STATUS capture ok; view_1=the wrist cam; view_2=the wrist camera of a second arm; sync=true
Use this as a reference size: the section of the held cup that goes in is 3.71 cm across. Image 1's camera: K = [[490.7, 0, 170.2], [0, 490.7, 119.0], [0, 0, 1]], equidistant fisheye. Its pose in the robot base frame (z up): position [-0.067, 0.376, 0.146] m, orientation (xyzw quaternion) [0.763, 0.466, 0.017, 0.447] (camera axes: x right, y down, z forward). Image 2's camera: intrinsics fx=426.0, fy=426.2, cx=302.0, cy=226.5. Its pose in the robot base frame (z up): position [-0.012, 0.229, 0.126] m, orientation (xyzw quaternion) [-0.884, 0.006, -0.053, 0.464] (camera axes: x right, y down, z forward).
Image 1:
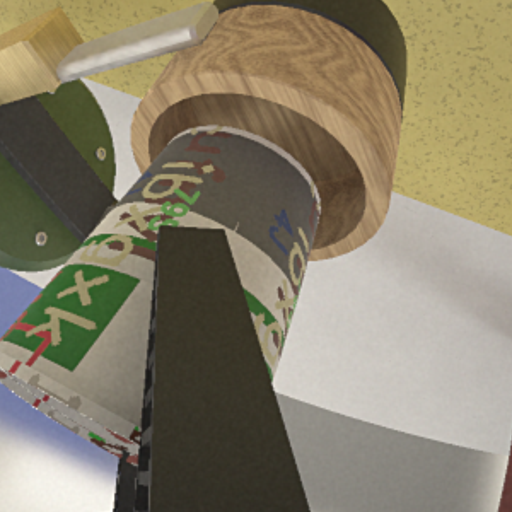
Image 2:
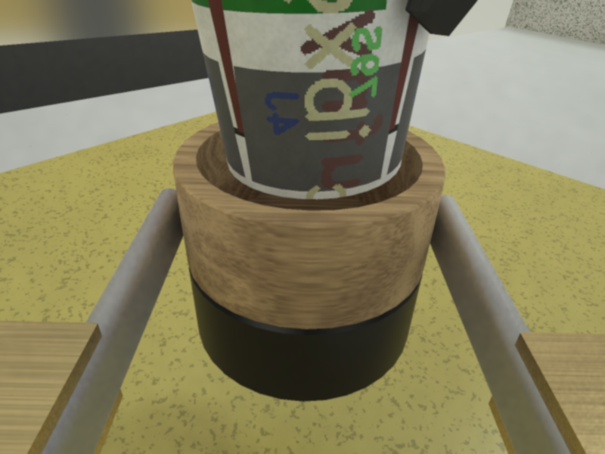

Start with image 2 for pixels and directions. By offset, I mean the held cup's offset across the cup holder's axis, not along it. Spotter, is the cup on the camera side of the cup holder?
Yes
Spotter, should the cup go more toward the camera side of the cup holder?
No
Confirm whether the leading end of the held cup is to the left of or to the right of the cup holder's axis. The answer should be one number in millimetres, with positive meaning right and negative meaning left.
+1
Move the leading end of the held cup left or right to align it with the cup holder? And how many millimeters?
Left, 1 mm
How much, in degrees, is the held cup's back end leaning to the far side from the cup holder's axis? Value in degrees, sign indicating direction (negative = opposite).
-1
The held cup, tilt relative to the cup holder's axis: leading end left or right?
Right
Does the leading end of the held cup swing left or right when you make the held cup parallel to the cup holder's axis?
Left
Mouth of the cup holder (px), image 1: (252, 184)
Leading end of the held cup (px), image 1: (238, 191)
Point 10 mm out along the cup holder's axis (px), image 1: (236, 220)
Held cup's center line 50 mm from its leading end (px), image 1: (126, 395)
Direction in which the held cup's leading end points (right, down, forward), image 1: [0.45, -0.62, 0.64]
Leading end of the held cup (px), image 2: (313, 154)
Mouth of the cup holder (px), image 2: (309, 152)
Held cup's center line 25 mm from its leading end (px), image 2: (313, 29)
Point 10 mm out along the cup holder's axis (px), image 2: (310, 108)
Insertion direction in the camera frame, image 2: [-0.02, 0.83, 0.56]
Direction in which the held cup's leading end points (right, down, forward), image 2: [0.02, 0.82, 0.57]
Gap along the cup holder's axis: 1 mm
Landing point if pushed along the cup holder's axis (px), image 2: (313, 159)
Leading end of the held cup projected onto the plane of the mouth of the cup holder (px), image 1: (240, 187)
